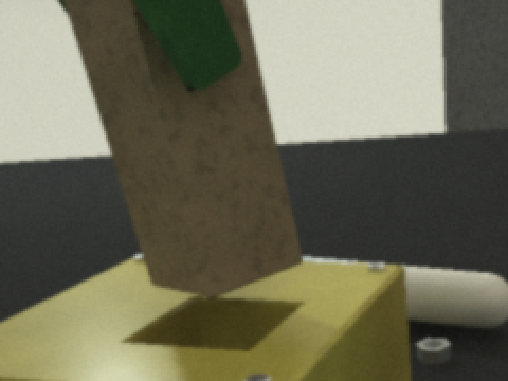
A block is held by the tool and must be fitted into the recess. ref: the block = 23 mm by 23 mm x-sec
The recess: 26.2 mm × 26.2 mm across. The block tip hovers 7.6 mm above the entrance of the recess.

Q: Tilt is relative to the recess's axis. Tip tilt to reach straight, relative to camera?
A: 2° away from the camera.
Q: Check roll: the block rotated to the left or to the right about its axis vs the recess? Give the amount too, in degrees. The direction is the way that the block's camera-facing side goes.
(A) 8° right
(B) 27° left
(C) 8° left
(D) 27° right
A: B
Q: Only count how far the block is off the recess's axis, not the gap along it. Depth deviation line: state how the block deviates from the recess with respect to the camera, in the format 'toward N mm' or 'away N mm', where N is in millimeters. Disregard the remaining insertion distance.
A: away 6.6 mm
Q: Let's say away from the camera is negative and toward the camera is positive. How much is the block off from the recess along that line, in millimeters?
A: -6.6 mm
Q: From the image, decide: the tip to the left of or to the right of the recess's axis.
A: Right
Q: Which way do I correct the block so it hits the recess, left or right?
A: left
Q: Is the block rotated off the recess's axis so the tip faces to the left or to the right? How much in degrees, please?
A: 5° right
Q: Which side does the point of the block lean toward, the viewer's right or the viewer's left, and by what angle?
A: The viewer's right, 5°
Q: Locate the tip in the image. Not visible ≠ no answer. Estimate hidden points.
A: x=227, y=275
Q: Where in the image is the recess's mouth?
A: x=217, y=321
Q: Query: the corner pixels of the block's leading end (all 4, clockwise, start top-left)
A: x=155, y=286, x=240, y=255, x=300, y=264, x=213, y=298
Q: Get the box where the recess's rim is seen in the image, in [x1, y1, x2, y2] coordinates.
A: [125, 297, 300, 349]
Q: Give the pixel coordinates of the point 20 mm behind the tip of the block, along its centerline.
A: x=202, y=180
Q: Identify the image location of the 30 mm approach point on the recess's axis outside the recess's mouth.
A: x=192, y=174
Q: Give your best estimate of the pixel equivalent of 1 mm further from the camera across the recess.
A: 1.6
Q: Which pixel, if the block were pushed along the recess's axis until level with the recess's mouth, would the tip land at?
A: x=233, y=308
